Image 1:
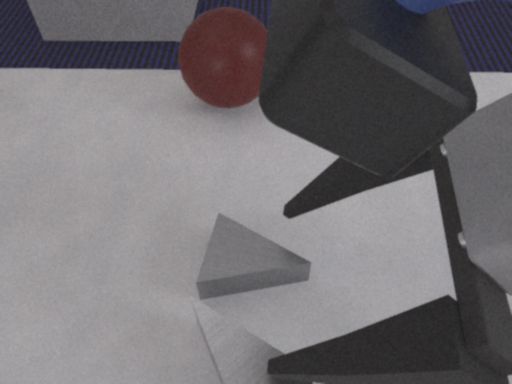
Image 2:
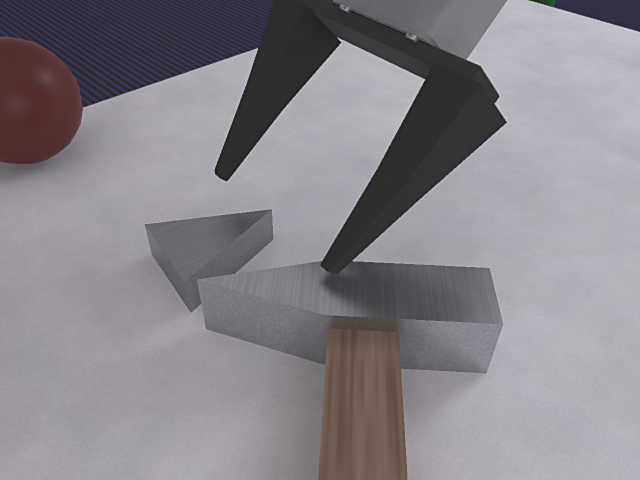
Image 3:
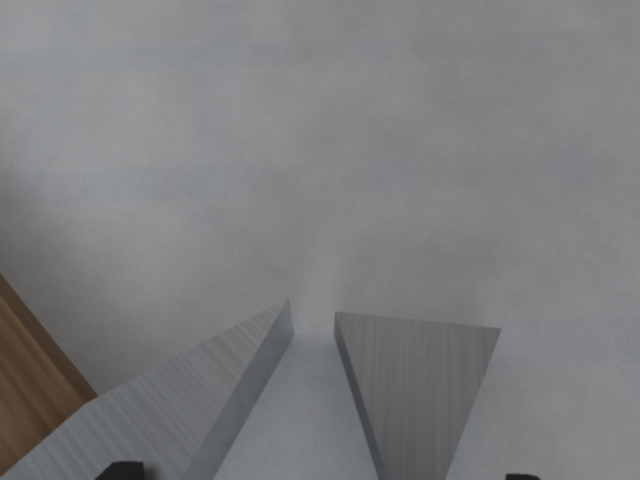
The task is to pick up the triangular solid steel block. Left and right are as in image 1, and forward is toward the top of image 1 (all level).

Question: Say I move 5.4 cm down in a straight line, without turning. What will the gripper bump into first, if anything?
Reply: The hammer
